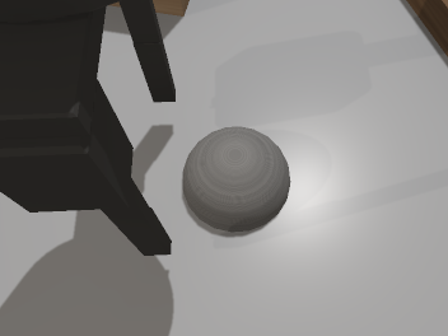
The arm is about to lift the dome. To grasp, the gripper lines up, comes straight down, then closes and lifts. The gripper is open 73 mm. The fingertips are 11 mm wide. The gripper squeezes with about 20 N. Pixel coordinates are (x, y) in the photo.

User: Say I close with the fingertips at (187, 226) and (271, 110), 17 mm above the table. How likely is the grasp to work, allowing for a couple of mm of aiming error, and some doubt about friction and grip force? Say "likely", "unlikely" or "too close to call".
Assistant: too close to call
